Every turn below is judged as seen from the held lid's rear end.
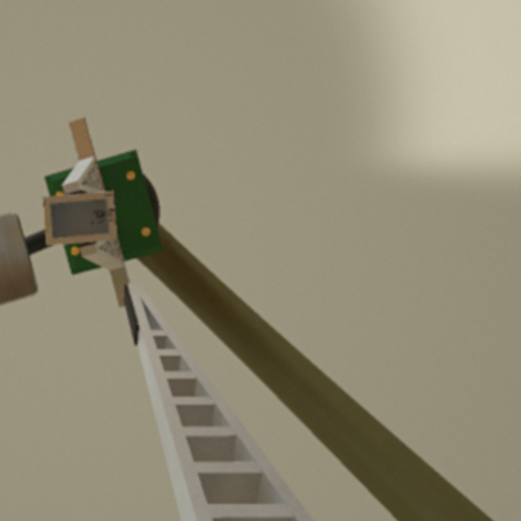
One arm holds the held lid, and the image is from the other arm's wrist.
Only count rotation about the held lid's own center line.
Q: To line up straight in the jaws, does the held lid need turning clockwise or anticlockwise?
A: Clockwise

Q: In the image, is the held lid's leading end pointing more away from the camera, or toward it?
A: Toward

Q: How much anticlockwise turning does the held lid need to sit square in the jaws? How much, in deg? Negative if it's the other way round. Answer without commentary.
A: -11
